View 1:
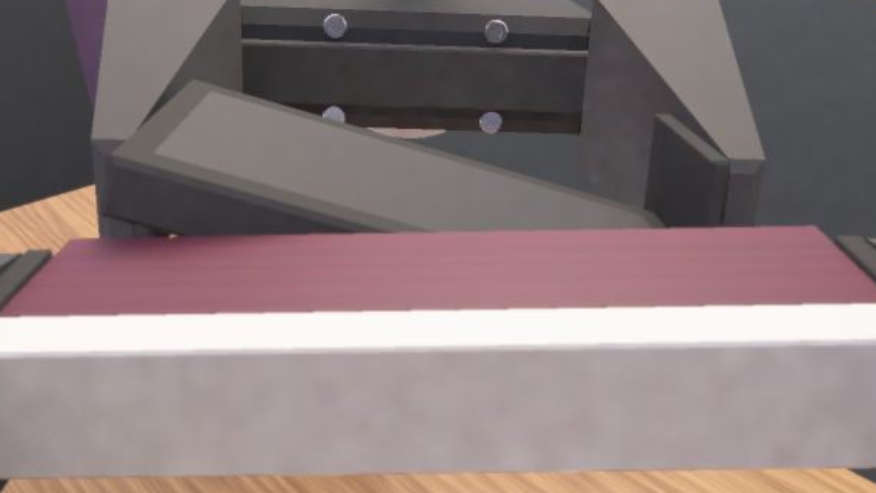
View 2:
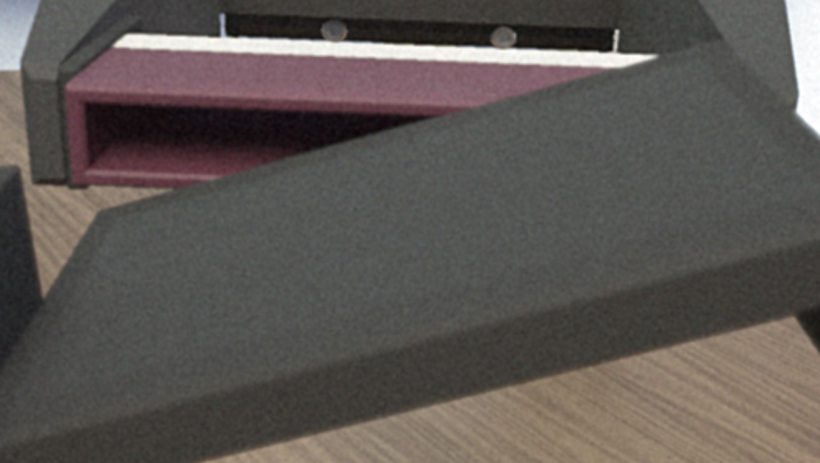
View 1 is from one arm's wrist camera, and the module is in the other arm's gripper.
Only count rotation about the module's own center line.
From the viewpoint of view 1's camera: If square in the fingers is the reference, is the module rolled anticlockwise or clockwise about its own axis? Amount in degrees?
15 degrees clockwise
